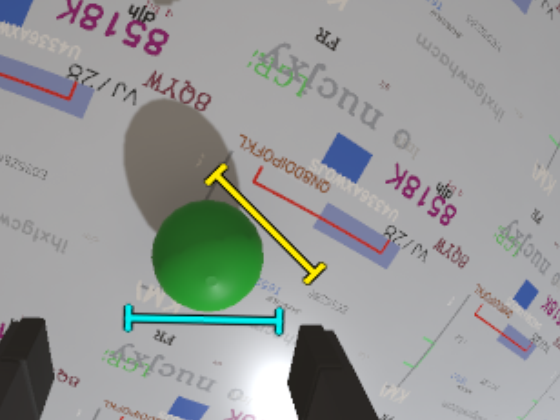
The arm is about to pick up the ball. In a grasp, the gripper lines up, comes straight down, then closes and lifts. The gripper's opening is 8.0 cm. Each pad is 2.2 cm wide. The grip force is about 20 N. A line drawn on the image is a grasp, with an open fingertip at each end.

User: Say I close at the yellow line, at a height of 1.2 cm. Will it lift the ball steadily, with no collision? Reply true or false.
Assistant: false
